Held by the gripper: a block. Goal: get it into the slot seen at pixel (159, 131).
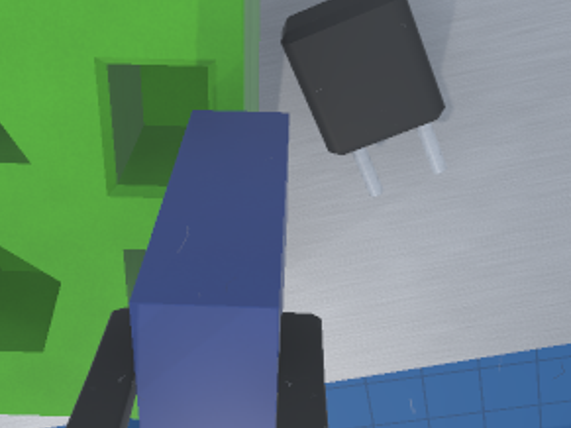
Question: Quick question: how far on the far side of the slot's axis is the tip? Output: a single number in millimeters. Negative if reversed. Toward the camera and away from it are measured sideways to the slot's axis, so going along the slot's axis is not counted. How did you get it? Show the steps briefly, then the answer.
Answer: Tip at (241, 170), slot at (159, 131)
Gap along the axis ≈ 1.5 mm
Pushed straight in, it lands at (241, 167)
Its miss has a component of 12.0 px further from the camera
Scale that way ≈ 4.26 px/mm
Offset = 12.0 / 4.26 = 2.8 mm
Answer: 2.8
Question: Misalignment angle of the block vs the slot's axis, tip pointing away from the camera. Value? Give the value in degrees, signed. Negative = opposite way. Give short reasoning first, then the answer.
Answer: If it were straight, the block would be seen about 26° from end-on
It's seen about 26° from end-on
Its tail end leans 26 - 26 = 0°
Answer: 0
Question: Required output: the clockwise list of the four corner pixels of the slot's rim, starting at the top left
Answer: (104, 66), (206, 69), (209, 191), (115, 188)
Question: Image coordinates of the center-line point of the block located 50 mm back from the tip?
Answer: (219, 303)
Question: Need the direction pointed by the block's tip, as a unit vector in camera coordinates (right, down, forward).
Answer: [0.02, -0.49, 0.87]
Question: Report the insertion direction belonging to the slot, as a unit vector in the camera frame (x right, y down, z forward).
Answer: [0.02, -0.49, 0.87]
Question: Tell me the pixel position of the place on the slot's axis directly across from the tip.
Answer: (158, 134)
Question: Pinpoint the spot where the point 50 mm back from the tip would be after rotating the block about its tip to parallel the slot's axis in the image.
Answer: (220, 302)
